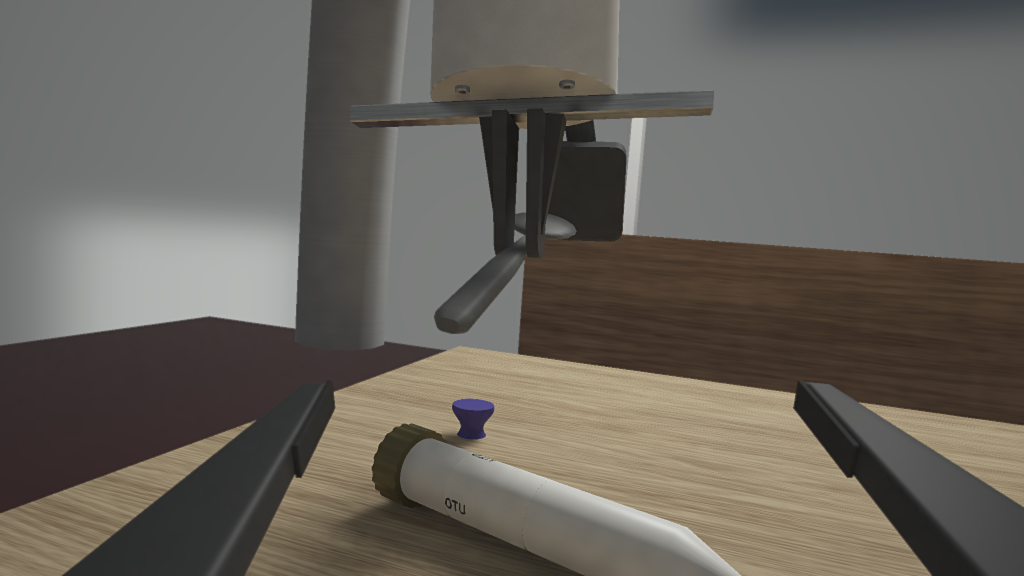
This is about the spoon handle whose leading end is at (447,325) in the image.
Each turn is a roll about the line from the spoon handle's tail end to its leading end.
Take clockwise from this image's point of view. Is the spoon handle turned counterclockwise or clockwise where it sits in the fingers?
Clockwise
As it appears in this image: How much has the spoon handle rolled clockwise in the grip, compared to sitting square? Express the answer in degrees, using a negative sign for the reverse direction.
+13.3
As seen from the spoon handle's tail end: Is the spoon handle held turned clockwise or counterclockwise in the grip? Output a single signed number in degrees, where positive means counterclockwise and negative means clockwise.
+13.3
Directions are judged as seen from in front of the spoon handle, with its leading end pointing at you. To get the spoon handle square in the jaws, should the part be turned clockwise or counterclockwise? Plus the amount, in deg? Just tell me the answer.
13.3° counterclockwise
